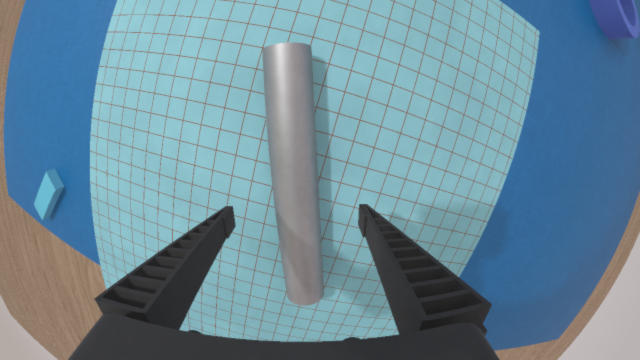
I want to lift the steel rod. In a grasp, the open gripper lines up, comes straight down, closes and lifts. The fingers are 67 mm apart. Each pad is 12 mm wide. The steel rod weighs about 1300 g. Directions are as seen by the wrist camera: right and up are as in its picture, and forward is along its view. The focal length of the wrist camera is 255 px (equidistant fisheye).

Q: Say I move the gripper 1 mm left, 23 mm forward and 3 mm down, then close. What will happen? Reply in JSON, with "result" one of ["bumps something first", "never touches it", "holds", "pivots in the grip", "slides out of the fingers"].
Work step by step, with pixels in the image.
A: Open fingertips: (244, 215) and (350, 214)
Their height above the table: 44 mm
Way in: clear.
Between the pads: nothing. They close 11 mm short of it.
Answer: {"result": "never touches it"}

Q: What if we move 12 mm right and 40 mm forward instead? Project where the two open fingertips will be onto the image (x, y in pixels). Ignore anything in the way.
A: (270, 208) and (367, 206)

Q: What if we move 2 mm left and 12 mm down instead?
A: (232, 236) and (354, 235)

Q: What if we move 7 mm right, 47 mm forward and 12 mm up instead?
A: (264, 190) and (358, 188)

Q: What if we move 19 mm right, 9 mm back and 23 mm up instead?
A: (264, 174) and (397, 171)

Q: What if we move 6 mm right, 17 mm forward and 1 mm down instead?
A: (252, 214) and (363, 212)

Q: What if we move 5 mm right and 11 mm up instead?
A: (243, 196) and (368, 193)

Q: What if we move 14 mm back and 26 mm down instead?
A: (228, 269) and (361, 269)

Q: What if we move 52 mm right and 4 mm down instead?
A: (330, 225) and (445, 218)
